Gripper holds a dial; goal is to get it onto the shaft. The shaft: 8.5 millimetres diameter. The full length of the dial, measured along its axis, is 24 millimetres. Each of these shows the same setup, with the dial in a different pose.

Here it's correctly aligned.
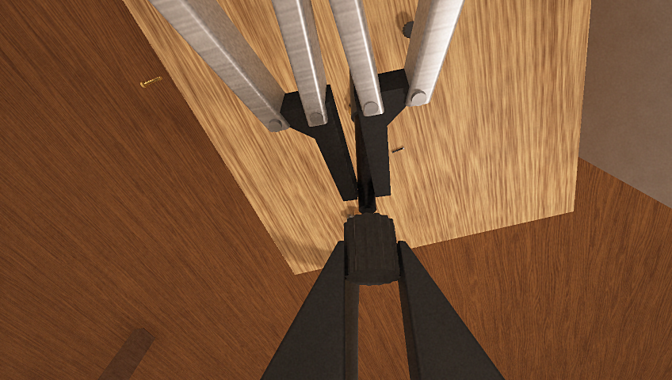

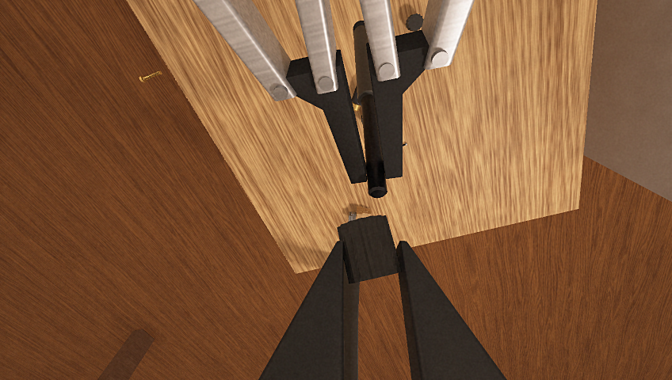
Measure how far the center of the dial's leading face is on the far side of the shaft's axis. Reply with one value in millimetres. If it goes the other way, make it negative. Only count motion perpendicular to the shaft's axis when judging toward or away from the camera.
8

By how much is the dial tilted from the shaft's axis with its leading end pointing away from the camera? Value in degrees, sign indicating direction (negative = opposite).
-18

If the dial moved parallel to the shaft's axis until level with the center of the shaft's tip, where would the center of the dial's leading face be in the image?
(360, 204)

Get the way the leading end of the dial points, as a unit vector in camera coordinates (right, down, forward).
[-0.21, -0.92, 0.32]
